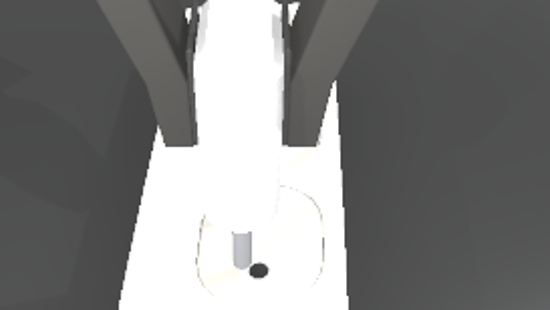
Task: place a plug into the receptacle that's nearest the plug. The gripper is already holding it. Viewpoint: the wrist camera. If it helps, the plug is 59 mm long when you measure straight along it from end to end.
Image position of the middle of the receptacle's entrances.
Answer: (260, 240)

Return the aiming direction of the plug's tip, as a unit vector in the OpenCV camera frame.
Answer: [0.00, 0.70, 0.72]

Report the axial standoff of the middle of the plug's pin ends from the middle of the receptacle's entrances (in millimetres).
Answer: 2

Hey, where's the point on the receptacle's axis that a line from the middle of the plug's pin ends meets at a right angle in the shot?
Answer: (259, 234)

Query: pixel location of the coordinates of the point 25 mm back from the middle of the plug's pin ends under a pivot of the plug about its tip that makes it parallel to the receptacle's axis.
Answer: (232, 160)

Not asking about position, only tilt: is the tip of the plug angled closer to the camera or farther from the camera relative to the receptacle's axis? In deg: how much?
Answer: 1 deg closer

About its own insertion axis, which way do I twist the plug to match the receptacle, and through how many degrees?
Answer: Clockwise, through 3 degrees.

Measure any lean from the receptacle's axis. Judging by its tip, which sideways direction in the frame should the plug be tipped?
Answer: Right

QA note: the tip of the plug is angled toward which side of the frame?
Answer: Left

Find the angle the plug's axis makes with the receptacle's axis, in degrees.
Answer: 5
